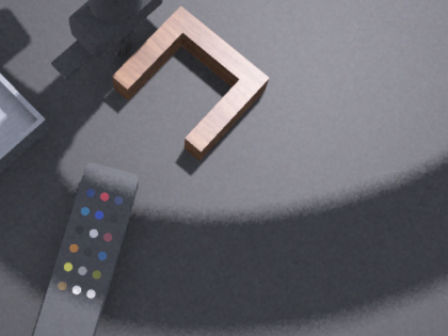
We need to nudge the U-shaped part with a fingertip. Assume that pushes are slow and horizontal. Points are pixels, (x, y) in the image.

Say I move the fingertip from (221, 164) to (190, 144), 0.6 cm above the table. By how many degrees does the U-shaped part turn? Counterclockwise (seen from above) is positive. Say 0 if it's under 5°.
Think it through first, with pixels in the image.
In the image, it goes mostly left.
The center of mass is at (197, 75). Projected to the push's height, it's at (196, 79).
The push's line passes below the center of mass.
Pushing left, below the center of mass, turns it clockwise.
Answer: -13
